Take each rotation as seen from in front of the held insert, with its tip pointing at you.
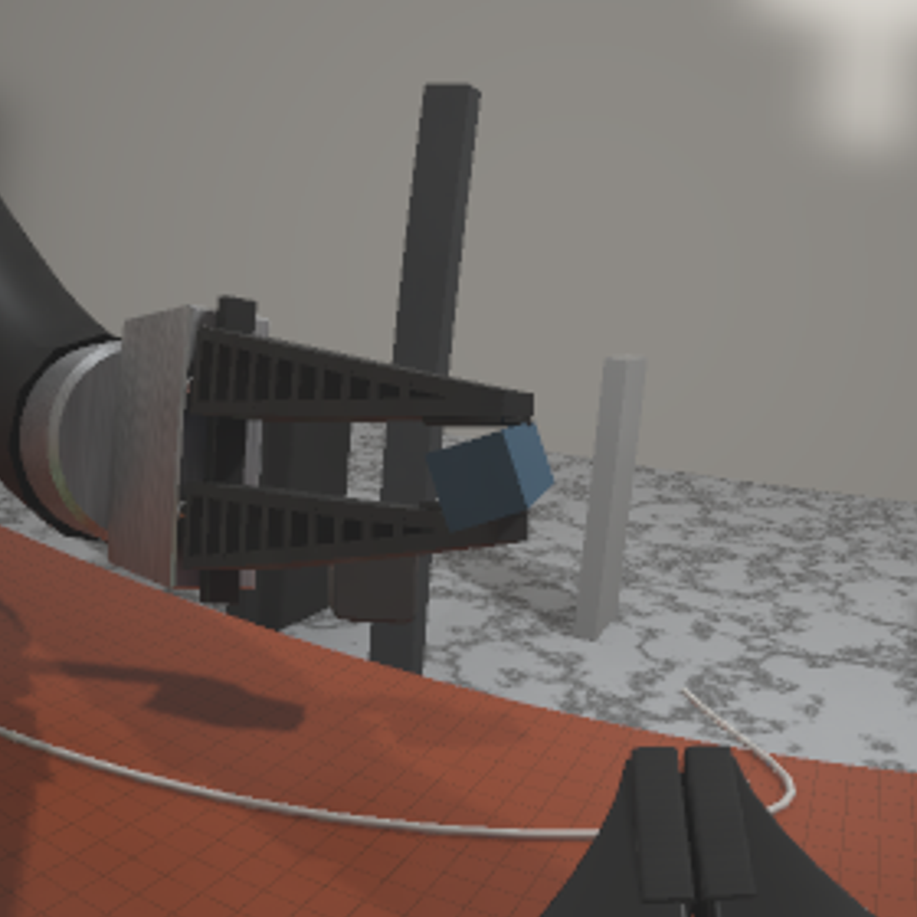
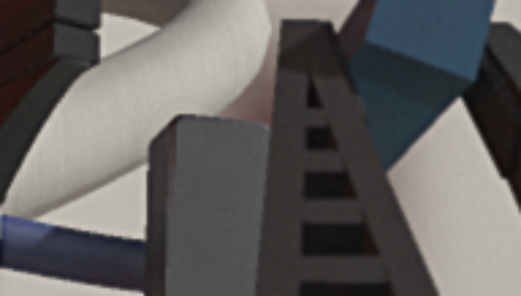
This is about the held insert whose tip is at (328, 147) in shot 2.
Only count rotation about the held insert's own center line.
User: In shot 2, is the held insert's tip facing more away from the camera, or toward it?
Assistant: Away

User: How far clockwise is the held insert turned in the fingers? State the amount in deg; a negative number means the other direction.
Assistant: -20
